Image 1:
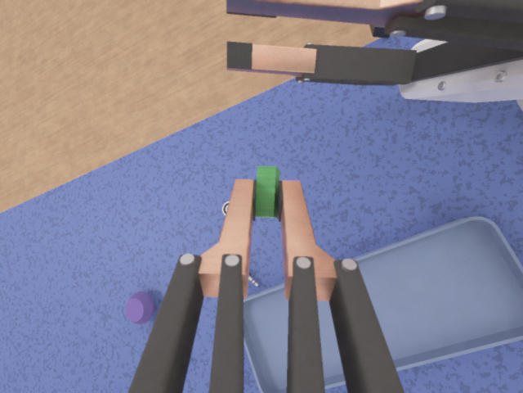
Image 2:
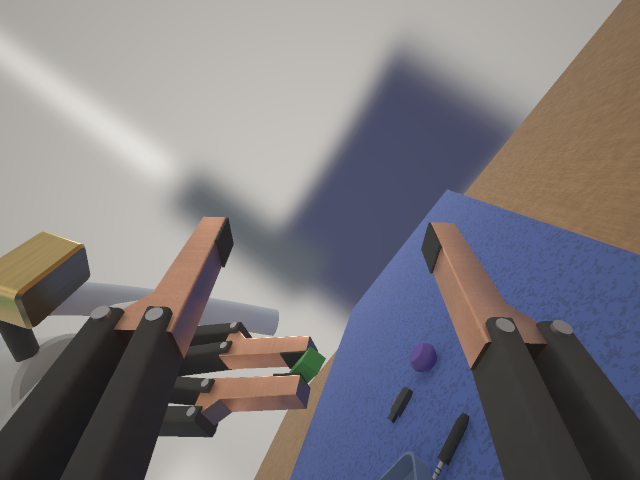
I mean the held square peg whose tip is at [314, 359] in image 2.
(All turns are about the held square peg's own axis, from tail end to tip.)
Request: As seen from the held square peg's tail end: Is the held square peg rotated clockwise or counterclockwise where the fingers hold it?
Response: counterclockwise
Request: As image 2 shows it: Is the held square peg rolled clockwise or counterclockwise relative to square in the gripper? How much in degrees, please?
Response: clockwise, 15.9°
